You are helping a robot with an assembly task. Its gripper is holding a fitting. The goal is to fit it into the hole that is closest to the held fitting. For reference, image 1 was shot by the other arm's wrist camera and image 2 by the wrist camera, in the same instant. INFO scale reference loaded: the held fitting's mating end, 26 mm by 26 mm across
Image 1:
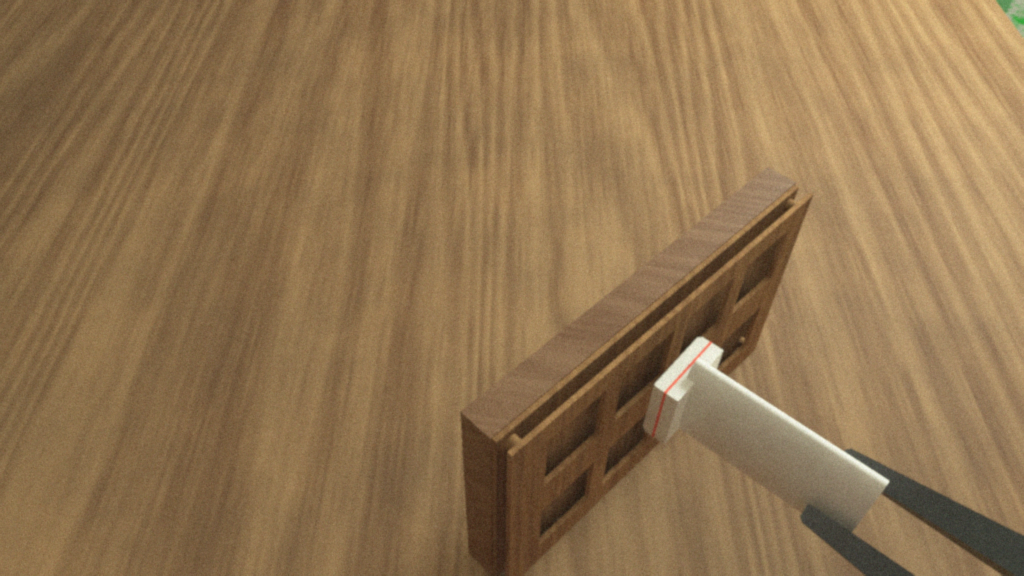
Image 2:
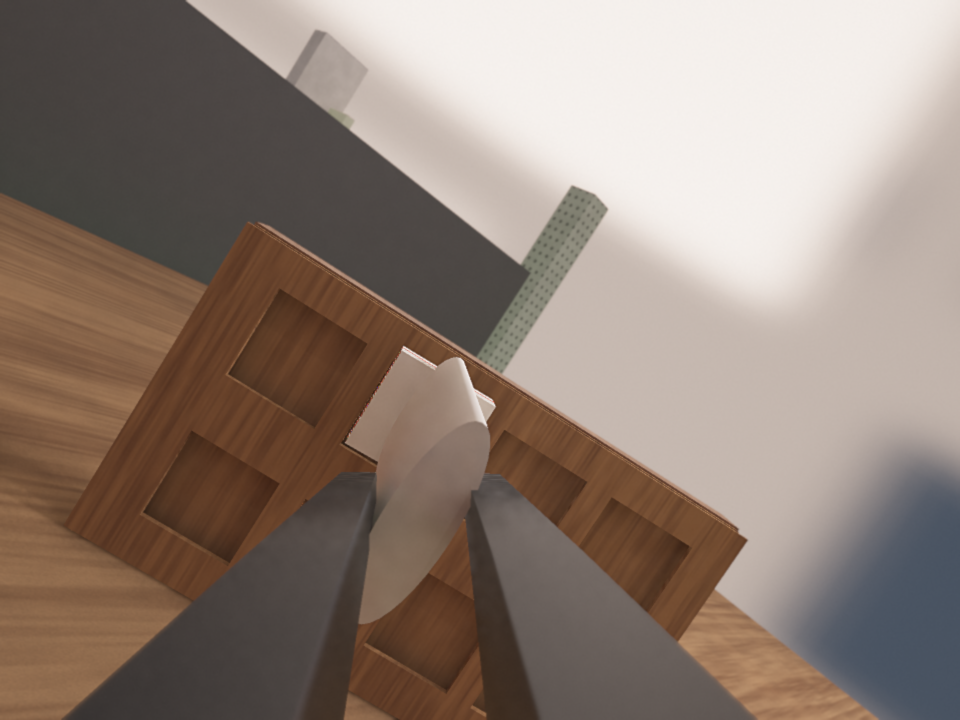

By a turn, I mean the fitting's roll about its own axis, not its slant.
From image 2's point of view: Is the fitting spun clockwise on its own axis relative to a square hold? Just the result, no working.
yes
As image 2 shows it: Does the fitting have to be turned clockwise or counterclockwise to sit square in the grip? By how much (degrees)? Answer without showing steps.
counterclockwise, 30°
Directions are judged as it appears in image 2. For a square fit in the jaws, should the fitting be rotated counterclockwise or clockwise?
counterclockwise
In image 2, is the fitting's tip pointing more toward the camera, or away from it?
away
